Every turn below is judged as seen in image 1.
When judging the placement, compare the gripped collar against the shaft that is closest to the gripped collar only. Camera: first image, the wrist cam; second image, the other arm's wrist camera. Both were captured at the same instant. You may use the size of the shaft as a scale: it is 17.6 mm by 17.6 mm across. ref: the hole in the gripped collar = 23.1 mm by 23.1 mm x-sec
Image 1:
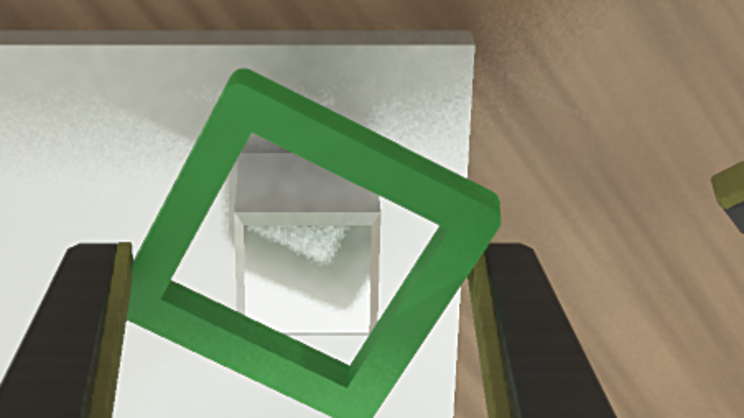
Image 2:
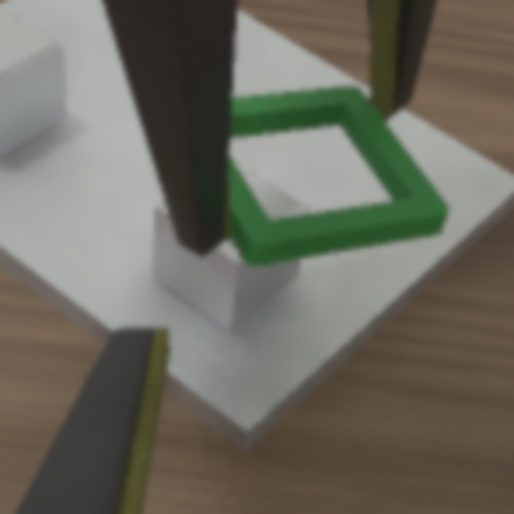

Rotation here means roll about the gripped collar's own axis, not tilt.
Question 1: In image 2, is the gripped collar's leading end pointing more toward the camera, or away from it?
away
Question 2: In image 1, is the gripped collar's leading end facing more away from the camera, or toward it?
away
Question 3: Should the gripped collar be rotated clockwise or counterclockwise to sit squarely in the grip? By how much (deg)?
counterclockwise, 27 deg
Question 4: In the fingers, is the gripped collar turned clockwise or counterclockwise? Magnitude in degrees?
clockwise, 27 deg
